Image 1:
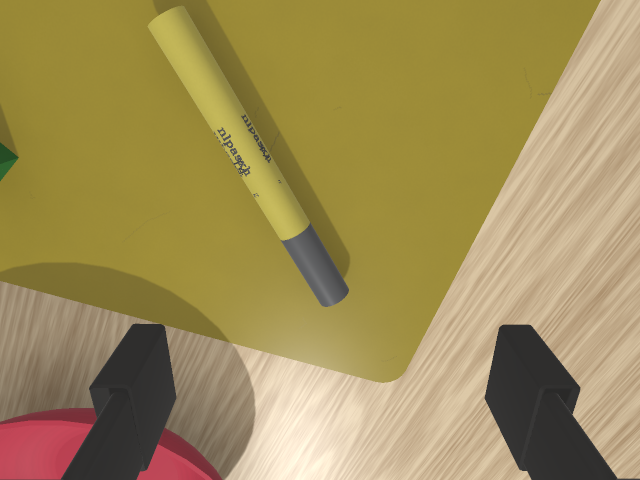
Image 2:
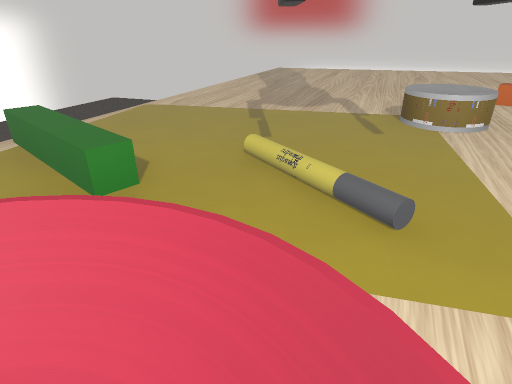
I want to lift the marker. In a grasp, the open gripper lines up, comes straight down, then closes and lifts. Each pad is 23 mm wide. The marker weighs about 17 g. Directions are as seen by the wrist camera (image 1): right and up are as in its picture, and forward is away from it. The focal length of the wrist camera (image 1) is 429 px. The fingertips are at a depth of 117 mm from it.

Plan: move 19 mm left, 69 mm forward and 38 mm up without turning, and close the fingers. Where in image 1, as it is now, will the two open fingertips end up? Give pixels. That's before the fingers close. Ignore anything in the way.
(182, 229) and (383, 230)

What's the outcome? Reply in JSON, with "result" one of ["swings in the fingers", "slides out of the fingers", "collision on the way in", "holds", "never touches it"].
{"result": "never touches it"}

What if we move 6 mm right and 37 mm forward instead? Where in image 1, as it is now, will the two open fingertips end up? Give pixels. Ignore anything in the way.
(225, 333) and (468, 334)

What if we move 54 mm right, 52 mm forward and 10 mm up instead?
(355, 300) and (575, 300)
